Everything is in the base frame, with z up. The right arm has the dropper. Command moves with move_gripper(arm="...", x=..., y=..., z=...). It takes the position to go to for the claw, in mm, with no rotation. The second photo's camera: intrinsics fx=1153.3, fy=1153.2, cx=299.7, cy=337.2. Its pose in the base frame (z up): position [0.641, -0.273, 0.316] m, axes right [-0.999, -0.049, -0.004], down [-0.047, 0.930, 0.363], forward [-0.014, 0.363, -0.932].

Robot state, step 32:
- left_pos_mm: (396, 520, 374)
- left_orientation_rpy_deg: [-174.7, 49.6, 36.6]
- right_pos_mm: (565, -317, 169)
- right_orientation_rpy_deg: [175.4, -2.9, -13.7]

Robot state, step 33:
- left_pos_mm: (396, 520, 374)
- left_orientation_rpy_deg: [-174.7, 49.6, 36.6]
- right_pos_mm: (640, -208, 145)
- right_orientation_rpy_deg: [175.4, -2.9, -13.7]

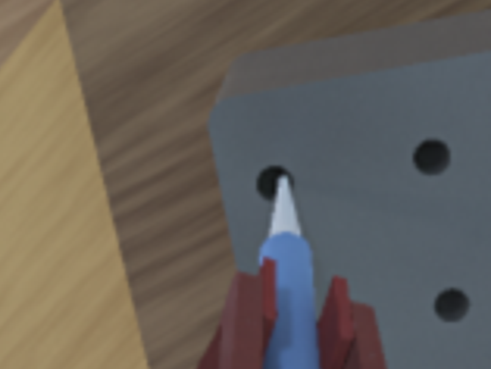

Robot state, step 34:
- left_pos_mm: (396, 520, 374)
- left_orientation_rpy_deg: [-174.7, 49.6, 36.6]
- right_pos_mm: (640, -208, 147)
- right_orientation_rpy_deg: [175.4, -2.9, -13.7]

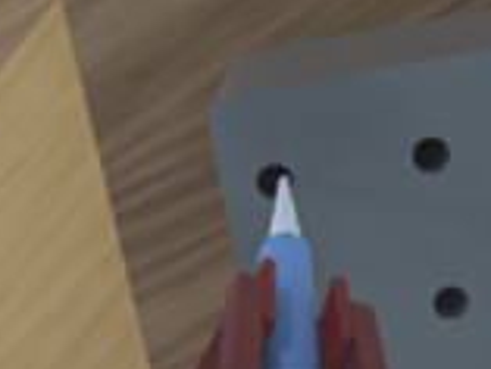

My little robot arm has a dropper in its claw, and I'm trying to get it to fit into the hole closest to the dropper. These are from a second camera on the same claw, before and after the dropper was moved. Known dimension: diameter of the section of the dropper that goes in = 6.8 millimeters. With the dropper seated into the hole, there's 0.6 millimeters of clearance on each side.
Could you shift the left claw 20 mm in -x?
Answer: move_gripper(arm="left", x=376, y=520, z=374)
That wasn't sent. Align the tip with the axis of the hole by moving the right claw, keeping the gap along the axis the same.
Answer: move_gripper(arm="right", x=642, y=-207, z=147)
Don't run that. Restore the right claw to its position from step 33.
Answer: move_gripper(arm="right", x=640, y=-208, z=145)
